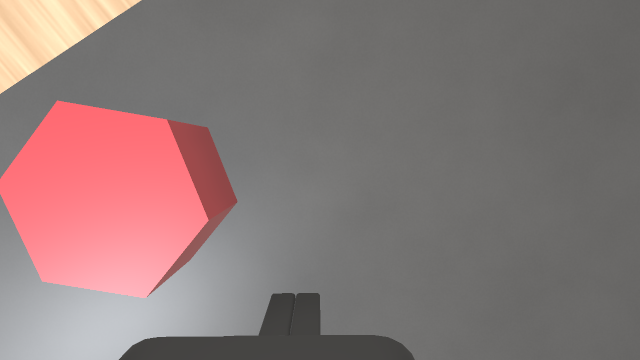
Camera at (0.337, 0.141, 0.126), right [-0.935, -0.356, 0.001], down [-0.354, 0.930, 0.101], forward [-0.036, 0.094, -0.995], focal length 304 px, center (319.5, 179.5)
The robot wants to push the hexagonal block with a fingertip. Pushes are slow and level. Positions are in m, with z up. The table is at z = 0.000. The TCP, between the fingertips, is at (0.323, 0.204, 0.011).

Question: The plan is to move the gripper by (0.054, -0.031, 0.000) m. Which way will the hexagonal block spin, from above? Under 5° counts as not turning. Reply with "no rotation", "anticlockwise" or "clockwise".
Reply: anticlockwise

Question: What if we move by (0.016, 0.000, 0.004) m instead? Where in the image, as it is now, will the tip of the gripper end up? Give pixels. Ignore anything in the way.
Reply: (255, 302)
